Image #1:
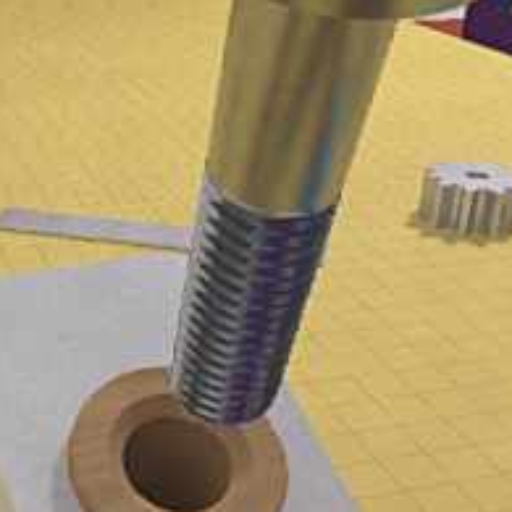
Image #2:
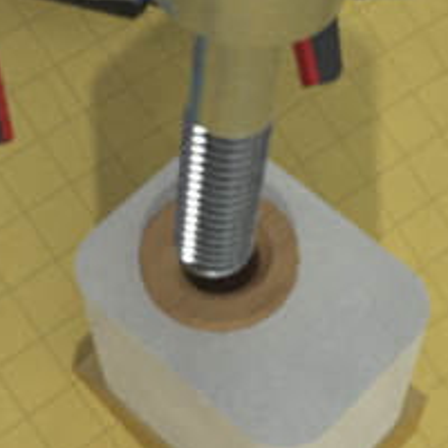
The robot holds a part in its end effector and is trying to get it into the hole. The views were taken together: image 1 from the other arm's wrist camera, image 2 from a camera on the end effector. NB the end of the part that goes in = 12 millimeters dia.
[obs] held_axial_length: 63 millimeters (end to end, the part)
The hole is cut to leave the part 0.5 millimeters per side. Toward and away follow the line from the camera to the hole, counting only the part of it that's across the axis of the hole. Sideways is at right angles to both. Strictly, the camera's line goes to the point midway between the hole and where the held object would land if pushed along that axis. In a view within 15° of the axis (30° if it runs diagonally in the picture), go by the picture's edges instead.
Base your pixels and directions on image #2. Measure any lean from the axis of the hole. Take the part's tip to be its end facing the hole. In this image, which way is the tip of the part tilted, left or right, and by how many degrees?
Left, 6 degrees
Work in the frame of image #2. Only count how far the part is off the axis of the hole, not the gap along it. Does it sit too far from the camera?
No.
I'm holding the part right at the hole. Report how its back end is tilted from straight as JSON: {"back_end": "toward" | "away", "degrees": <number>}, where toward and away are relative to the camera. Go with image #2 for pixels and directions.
{"back_end": "away", "degrees": 5}
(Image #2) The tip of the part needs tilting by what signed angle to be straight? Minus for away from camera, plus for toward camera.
-5°
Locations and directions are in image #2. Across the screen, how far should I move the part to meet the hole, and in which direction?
1.0 mm to the right
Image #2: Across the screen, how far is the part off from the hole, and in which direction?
1.0 mm to the left
